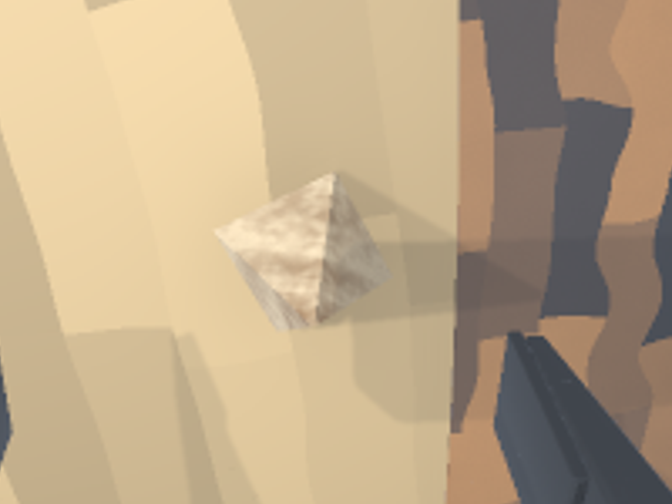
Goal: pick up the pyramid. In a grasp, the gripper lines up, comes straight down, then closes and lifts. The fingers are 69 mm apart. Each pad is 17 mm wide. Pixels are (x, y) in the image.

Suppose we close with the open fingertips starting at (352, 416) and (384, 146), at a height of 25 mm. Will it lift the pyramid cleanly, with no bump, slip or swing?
No.
